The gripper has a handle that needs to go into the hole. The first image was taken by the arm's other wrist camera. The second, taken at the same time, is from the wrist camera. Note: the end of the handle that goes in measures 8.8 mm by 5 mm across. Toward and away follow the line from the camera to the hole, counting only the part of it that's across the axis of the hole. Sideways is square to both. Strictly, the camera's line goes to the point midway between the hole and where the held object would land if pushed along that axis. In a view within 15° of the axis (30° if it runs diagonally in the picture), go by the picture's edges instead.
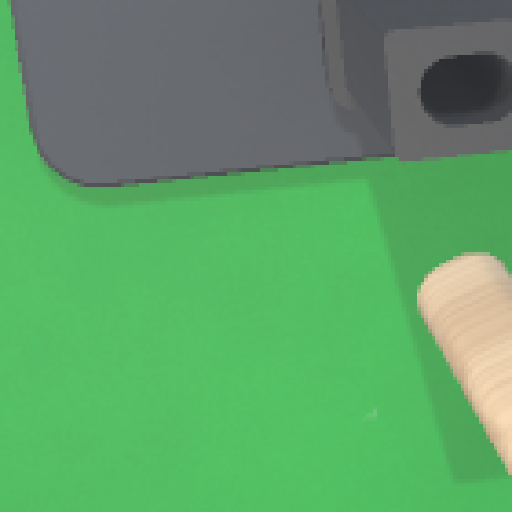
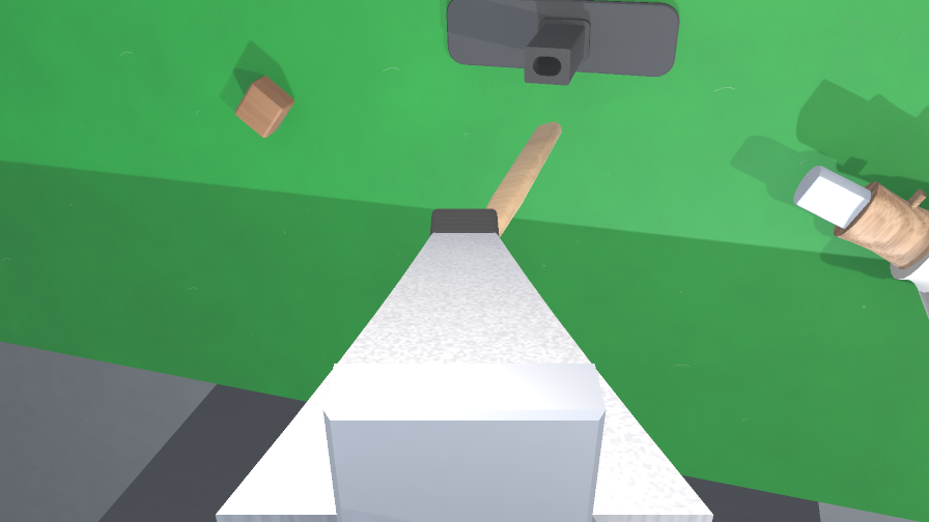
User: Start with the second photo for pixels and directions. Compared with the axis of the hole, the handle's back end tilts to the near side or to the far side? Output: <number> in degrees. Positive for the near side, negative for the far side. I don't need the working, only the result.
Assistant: 2
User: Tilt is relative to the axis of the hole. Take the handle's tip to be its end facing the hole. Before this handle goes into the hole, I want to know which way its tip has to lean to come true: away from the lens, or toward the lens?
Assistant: Toward the lens
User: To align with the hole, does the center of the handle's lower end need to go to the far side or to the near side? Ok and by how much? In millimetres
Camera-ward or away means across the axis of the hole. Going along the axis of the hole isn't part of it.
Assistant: far side, 8.1 mm
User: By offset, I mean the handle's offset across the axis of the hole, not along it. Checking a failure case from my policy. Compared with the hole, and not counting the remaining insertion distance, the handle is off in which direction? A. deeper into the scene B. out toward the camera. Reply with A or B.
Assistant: B
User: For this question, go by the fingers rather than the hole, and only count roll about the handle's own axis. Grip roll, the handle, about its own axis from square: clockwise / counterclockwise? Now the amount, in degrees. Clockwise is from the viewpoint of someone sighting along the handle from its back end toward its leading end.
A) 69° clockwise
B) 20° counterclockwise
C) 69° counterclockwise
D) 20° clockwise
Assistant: B
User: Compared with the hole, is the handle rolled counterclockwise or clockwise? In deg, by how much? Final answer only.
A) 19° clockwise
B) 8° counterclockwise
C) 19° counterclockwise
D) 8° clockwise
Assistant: C
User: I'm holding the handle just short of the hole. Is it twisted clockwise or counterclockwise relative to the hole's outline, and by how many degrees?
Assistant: Counterclockwise, 19 degrees.
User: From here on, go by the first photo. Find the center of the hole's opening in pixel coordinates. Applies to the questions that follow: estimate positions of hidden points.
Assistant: (469, 89)
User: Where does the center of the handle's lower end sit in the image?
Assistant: (454, 276)
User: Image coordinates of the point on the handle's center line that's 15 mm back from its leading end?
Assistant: (488, 331)
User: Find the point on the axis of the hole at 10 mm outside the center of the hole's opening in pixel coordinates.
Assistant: (487, 109)
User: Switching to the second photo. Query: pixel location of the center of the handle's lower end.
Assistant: (550, 126)
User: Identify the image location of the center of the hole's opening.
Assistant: (546, 66)
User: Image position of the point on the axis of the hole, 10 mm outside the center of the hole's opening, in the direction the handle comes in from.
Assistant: (541, 74)
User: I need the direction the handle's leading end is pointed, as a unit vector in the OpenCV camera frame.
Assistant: [0.29, -0.48, 0.83]
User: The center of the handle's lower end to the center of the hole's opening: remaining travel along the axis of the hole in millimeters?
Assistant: 65.9 mm
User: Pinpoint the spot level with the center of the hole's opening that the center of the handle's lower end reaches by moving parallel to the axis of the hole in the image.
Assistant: (583, 65)
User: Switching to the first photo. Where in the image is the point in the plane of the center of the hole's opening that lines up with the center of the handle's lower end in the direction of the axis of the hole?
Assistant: (342, 114)
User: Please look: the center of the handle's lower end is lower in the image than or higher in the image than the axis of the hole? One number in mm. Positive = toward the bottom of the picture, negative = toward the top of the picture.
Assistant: 1.8
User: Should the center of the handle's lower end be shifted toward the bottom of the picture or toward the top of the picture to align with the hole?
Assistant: up
